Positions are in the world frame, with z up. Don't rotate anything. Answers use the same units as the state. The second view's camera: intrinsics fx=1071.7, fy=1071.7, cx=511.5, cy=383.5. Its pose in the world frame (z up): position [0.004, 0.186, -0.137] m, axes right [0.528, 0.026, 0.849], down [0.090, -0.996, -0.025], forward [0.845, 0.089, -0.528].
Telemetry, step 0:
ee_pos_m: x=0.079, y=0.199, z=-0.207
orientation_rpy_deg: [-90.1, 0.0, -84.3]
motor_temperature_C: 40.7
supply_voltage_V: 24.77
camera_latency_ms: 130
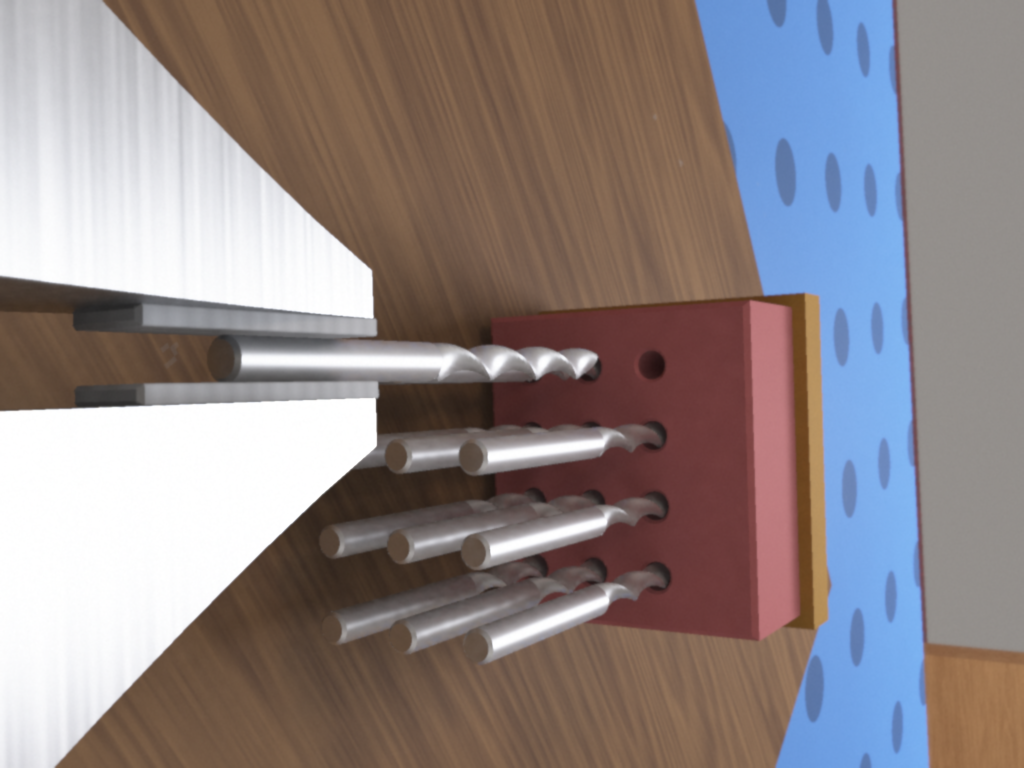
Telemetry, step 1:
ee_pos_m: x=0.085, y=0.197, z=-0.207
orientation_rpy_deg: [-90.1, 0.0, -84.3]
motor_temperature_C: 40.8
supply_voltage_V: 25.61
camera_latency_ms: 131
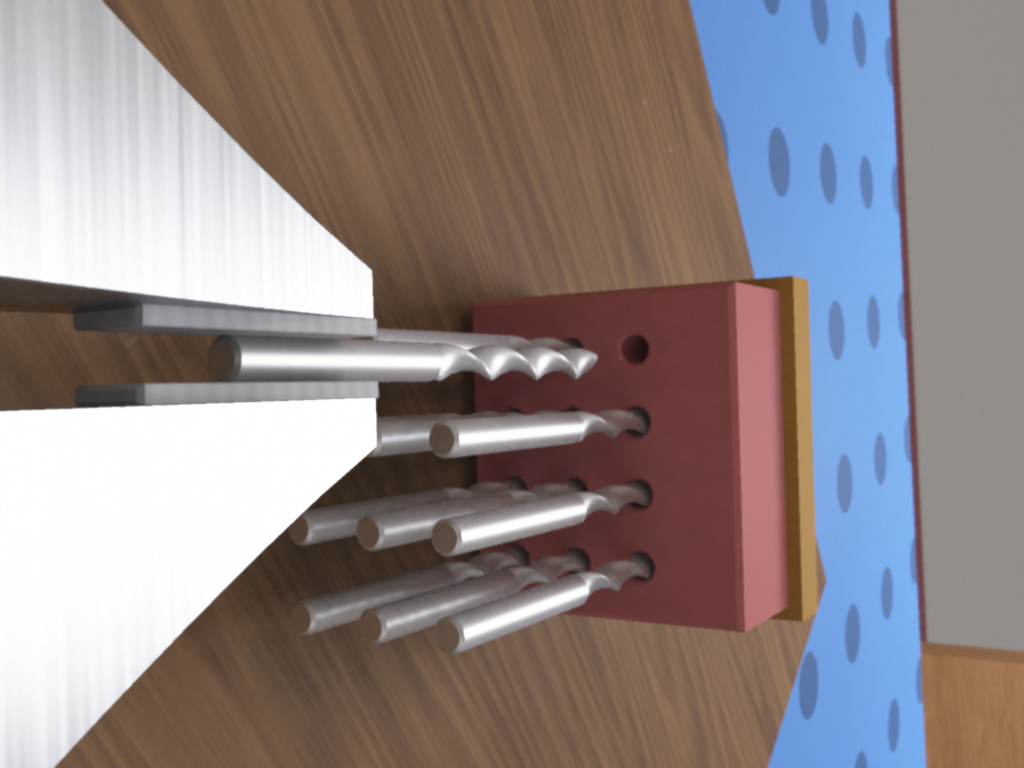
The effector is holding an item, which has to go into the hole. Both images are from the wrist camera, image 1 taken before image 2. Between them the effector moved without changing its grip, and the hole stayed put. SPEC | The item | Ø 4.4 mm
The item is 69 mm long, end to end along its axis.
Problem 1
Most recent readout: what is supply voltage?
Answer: 25.61 V

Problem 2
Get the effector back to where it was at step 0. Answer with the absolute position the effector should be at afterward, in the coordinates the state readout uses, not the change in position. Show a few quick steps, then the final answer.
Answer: Now at x=0.085, y=0.197, z=-0.207
Move by x=-0.006, y=0.002, z=0.000
x: 0.085 - 0.006 = 0.079
y: 0.197 + 0.002 = 0.199
z: -0.207 + 0.000 = -0.207
So: x=0.079, y=0.199, z=-0.207

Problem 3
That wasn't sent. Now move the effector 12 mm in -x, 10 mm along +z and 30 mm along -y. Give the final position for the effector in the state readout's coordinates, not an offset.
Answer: x=0.073, y=0.167, z=-0.197
